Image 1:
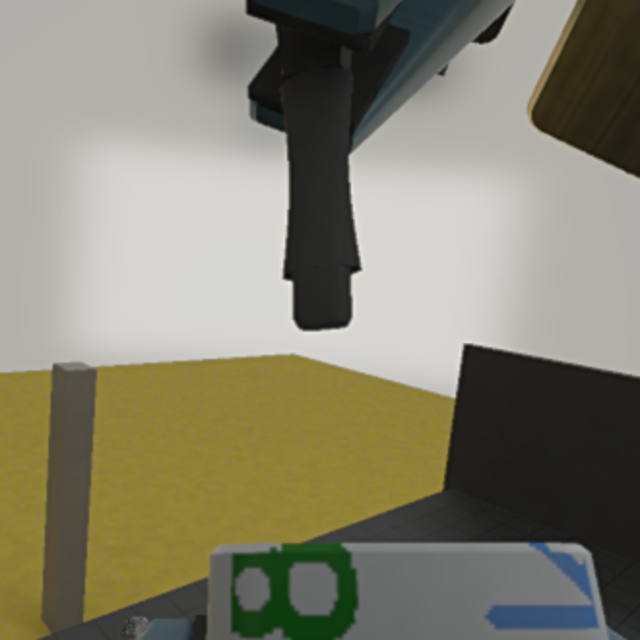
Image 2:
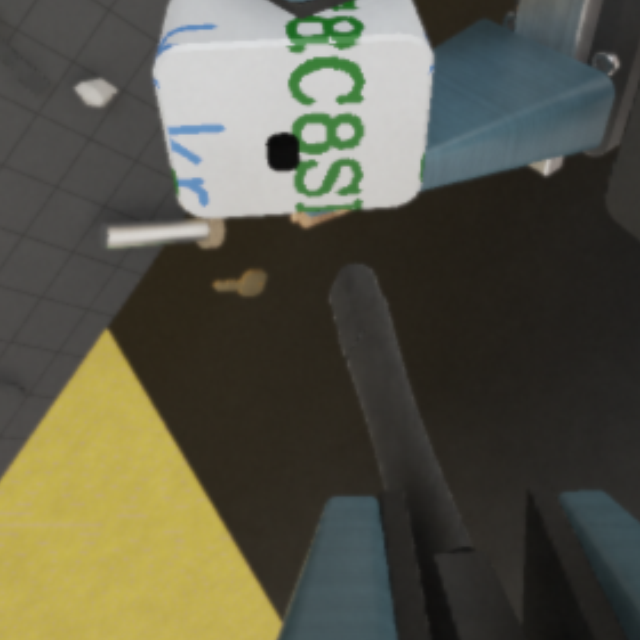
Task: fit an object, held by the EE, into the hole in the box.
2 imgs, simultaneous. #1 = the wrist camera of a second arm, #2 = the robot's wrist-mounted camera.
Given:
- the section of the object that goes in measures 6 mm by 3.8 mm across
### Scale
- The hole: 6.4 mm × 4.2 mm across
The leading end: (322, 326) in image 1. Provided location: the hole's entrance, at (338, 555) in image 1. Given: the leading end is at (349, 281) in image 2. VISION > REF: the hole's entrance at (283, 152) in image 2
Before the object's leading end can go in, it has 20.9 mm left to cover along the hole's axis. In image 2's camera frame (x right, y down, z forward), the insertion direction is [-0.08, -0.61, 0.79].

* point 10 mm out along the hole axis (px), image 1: (333, 449)
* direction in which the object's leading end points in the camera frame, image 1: [0.00, 0.96, -0.28]
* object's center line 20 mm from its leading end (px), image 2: (405, 462)
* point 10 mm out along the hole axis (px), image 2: (285, 206)
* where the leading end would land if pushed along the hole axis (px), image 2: (333, 157)
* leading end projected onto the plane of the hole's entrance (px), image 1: (333, 551)
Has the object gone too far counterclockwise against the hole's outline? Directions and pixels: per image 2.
No
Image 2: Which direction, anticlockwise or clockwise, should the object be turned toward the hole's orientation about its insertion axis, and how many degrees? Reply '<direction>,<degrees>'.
anticlockwise,20.6
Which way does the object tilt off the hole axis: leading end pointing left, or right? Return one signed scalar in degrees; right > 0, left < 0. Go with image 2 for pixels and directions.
-7.5
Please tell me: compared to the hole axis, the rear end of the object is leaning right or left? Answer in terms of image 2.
right
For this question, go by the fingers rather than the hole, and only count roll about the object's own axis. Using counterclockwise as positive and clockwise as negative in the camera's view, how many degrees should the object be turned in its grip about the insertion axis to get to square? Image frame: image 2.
+20.6°
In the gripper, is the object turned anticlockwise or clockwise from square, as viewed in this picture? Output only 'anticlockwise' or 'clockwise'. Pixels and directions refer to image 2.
clockwise
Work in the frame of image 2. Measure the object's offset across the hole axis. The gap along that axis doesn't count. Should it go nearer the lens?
Yes
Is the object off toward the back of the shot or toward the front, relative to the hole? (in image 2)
Toward the back
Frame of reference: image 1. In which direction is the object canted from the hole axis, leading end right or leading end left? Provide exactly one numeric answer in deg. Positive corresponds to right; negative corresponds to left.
-1.0
